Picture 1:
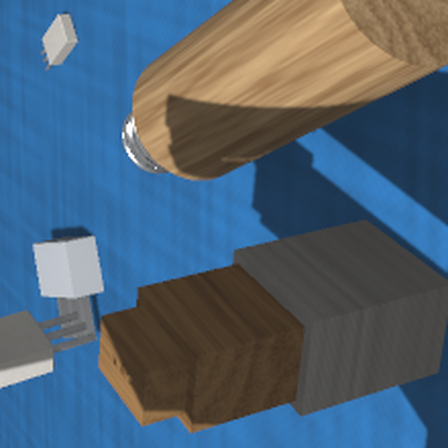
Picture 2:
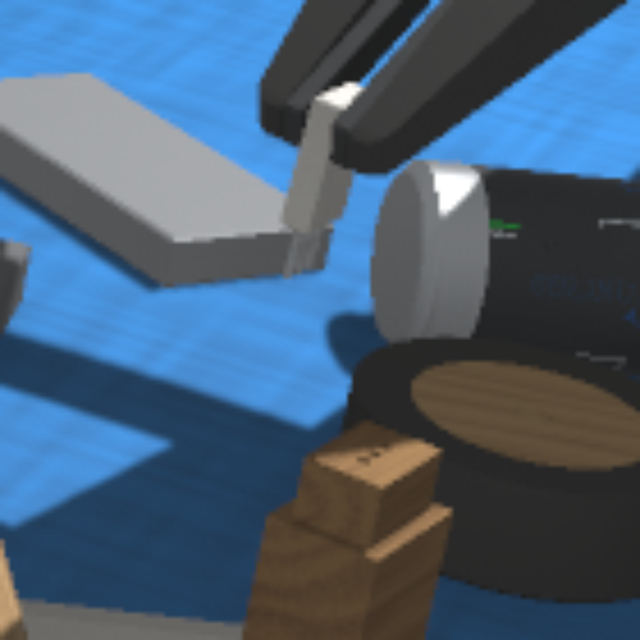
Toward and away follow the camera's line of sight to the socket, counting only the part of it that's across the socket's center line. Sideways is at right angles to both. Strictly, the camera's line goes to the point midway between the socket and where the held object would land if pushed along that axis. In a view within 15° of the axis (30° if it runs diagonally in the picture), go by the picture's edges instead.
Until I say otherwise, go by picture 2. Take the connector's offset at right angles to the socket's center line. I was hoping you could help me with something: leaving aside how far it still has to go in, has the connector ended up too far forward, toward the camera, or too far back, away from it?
back
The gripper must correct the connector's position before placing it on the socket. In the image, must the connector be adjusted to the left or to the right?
To the right
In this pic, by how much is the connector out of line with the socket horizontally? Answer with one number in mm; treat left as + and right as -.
+12.3 mm
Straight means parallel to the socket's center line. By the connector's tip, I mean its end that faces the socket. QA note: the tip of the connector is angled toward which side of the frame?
Left
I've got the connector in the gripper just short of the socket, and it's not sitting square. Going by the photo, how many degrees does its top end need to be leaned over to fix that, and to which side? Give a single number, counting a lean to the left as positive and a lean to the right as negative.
3°
